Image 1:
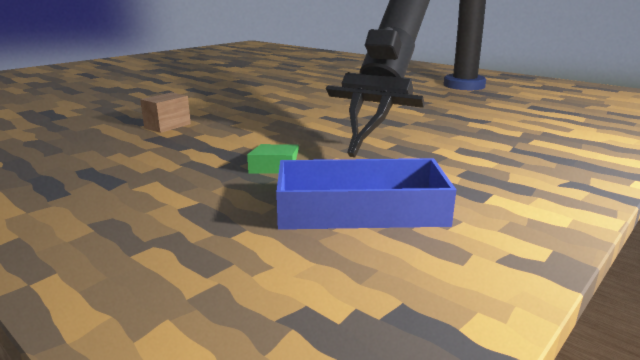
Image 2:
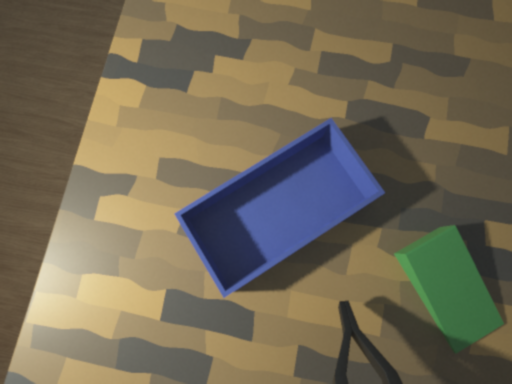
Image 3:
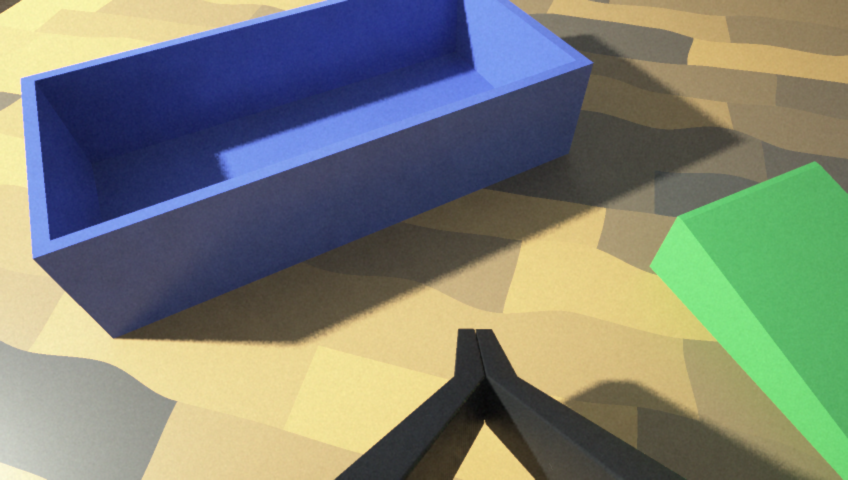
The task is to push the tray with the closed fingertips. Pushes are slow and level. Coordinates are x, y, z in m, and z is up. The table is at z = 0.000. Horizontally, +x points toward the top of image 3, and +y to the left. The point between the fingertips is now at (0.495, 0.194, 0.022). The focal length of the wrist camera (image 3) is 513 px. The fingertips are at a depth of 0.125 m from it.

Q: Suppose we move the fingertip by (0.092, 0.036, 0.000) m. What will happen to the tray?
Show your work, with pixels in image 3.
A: The push goes from (474, 349) to (359, 115).
In image 3, it goes mostly up.
The center of mass is at (321, 132). Projected to the push's height, it's at (317, 115).
The push's line passes right of the center of mass.
Pushing up, right of the center of mass, turns it counterclockwise.
Answer: It slides, and turns counterclockwise by about 15° (seen from above).

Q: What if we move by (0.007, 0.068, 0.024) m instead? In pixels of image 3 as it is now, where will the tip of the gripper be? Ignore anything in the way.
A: (168, 268)
